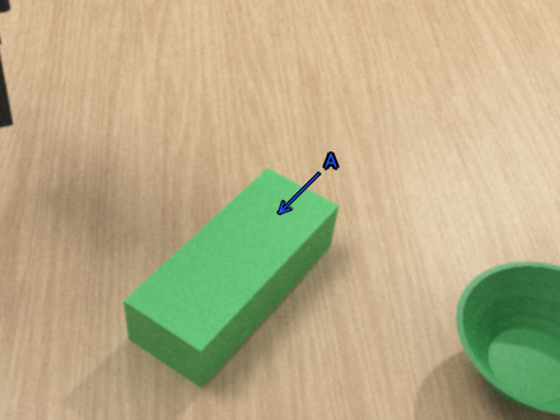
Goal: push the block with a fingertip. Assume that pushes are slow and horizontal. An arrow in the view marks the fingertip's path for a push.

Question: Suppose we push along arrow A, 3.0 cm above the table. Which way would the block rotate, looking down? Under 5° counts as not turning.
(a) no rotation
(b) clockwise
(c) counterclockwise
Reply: a
